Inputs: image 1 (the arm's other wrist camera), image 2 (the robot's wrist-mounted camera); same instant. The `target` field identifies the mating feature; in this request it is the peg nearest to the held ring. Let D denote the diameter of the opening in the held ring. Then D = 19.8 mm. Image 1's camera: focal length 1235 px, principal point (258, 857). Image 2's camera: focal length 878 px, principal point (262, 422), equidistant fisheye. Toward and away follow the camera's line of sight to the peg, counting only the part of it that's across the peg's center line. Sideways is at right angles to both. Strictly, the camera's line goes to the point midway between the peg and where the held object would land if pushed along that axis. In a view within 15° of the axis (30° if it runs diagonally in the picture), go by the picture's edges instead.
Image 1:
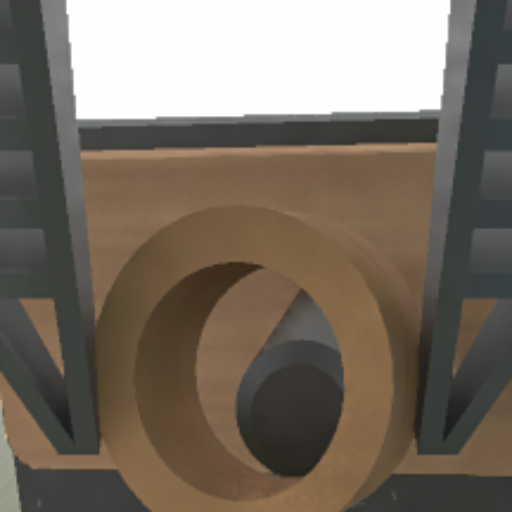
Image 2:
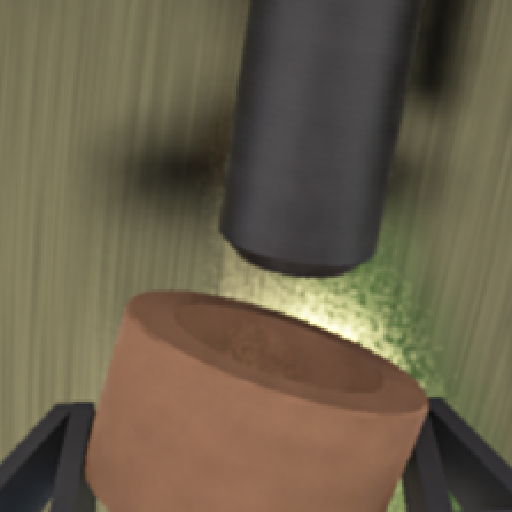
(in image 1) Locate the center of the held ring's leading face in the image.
(288, 374)

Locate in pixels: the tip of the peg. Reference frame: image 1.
(299, 416)

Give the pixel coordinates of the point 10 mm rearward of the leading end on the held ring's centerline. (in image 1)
(256, 381)

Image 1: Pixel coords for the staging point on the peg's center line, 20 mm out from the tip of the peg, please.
(273, 473)

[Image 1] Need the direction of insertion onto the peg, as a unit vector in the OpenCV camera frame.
[0.15, -0.55, 0.82]

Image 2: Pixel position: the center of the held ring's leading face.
(281, 345)

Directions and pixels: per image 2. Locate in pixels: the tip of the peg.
(294, 257)

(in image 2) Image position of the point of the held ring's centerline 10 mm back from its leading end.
(247, 444)

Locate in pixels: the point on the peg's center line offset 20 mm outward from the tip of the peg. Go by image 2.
(263, 442)

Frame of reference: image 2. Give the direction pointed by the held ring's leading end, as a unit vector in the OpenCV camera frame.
[0.31, -0.89, -0.33]

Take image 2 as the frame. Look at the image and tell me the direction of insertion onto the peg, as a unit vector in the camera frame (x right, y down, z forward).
[0.14, -0.86, -0.49]

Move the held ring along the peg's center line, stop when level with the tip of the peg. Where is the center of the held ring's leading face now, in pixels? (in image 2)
(292, 278)

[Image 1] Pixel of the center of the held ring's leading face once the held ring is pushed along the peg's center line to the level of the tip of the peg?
(296, 359)

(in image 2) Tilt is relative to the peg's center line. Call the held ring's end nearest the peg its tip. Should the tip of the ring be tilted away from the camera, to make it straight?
No

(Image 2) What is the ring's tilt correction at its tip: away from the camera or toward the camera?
The tip needs 10° toward the camera.

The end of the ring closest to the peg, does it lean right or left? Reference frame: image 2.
It leans right.

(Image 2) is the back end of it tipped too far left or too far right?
left

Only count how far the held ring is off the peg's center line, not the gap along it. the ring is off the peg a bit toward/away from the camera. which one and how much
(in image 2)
toward, 6 mm

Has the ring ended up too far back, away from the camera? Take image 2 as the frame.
No
